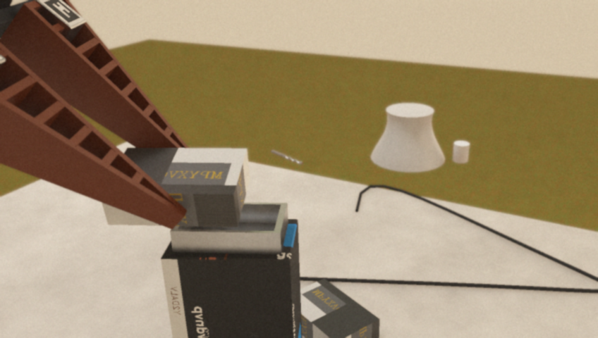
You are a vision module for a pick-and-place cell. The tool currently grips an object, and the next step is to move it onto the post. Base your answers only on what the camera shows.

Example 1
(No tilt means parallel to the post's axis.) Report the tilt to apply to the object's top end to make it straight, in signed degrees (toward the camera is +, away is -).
-9.5°

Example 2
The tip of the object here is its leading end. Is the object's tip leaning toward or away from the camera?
It's leaning away from the camera.

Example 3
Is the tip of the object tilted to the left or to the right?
The tip is tilted to the right.

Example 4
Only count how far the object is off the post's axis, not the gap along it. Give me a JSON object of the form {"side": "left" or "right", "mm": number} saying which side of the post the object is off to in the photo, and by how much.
{"side": "left", "mm": 19.3}

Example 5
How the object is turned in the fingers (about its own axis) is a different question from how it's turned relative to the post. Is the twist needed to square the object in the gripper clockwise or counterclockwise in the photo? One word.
counterclockwise

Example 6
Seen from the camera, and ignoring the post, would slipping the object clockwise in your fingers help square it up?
No
